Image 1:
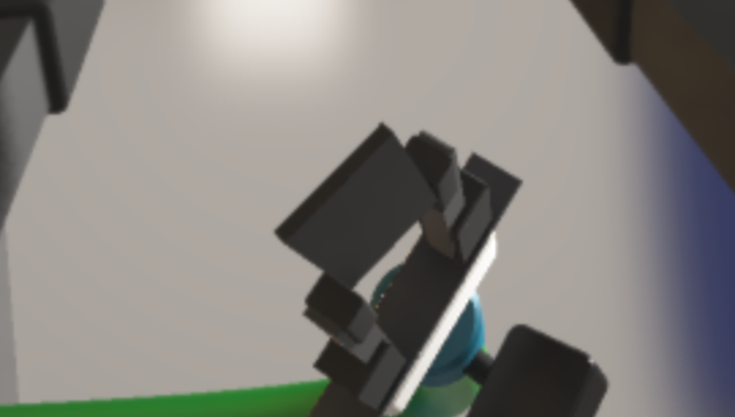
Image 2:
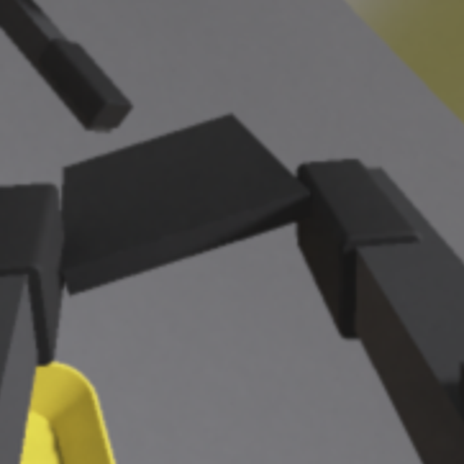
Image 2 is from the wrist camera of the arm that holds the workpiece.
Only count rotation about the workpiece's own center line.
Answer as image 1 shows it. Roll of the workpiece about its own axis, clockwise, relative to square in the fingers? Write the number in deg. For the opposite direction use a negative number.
13

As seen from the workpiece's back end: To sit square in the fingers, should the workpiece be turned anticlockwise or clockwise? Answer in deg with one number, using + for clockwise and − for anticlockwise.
13

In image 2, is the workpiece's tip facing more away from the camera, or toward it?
Away

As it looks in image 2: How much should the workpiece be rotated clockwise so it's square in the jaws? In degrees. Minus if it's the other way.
13
